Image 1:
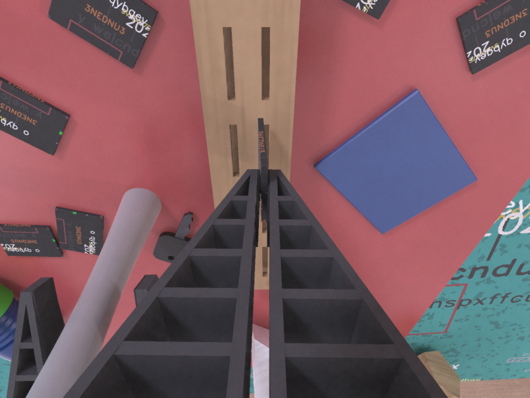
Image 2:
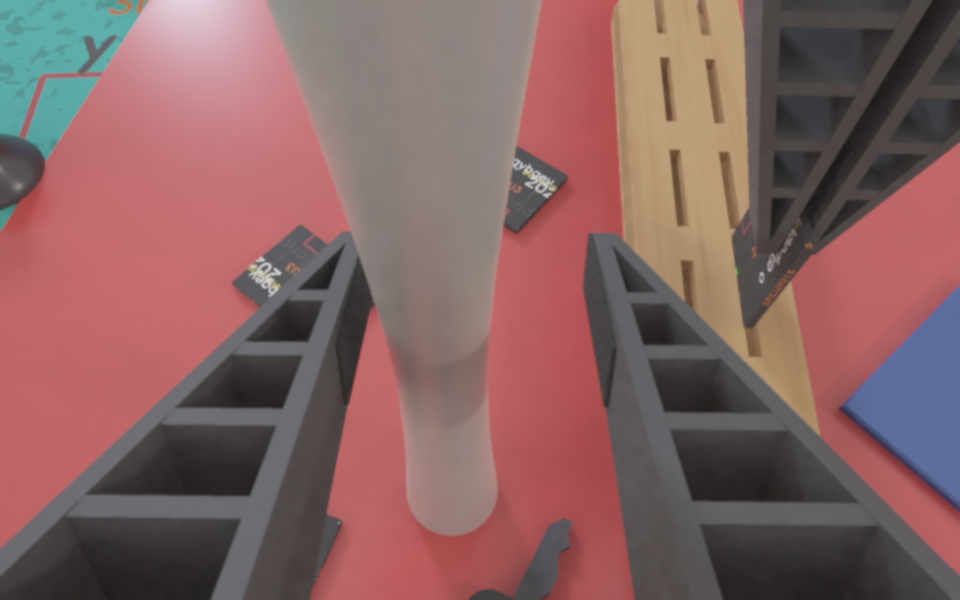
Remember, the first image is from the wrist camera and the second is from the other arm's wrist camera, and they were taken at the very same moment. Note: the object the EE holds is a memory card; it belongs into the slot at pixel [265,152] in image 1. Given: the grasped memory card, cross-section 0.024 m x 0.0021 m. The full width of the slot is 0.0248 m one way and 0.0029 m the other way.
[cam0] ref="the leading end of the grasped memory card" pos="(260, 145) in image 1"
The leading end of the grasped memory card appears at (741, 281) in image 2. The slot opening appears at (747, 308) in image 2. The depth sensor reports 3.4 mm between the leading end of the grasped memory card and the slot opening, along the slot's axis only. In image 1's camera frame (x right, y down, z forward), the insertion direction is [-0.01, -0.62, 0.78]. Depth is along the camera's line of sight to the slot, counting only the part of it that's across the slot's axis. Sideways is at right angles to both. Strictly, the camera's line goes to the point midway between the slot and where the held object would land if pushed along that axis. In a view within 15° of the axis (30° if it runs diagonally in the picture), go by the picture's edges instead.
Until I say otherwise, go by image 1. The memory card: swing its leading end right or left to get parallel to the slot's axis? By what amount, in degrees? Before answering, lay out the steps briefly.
Leading end at (260, 145)
30 mm back along its center line: (264, 192)
If it were straight, that would be at (260, 190)
The difference has a component of 3.1 px right
At about 3.03 px/mm, that's 3.1 / 3.03 = 1.0 mm
Its rear end leans asin(1.0 / 30) = 2° that way, so its leading end points left
Final answer: right, 2°
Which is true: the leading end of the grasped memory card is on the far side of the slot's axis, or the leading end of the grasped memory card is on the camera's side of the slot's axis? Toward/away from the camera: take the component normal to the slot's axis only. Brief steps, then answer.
Image 1: leading end at (260, 145), slot at (265, 152)
Image 2: leading end at (741, 281), slot at (747, 308)
Let g be the gap along the axis, d the offset away from image 1's camera, and s the offset to the right in image 1
s ≈ -1.9 mm
In image 1 it looks -2.6 mm out along the axis: 0.5 g + 0.86 d + 0.01 s = -2.6
In image 2 it looks 4.5 mm out along the axis: 0.58 g - 0.67 d + 0.46 s = 4.5
Solving: g = 3.5 mm, d = -5.0 mm
Final answer: camera's side
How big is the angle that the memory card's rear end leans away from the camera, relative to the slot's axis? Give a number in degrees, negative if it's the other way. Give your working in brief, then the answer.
Leading end at (260, 145)
30 mm back along its center line: (264, 192)
If it were straight, that would be at (260, 190)
The difference has a component of 1.9 px away from the camera
At about 2.42 px/mm, that's 1.9 / 2.42 = 0.8 mm
Its rear end leans asin(0.8 / 30) = 2° that way, so its leading end points towards the camera
Final answer: 2
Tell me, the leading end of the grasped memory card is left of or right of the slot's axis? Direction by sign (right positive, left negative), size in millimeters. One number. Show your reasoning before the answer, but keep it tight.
Leading end at (260, 145), slot at (265, 152)
Gap along the axis ≈ 3.4 mm
Pushed straight in, it lands at (260, 141)
Its miss has a component of 4.5 px left
Scale that way ≈ 2.42 px/mm
Offset = 4.5 / 2.42 = 1.9 mm
Final answer: -1.9
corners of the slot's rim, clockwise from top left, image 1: (261, 124), (269, 124), (268, 176), (262, 176)
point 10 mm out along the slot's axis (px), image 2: (762, 285)
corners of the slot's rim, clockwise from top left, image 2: (734, 262), (747, 263), (762, 357), (748, 356)
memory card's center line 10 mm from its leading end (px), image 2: (757, 257)
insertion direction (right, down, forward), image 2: [-0.01, 0.51, 0.86]
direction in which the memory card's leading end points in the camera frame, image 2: [-0.04, 0.48, 0.87]
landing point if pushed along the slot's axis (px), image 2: (736, 289)
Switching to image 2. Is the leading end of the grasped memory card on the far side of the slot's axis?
yes
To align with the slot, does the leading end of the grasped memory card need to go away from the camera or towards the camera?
towards
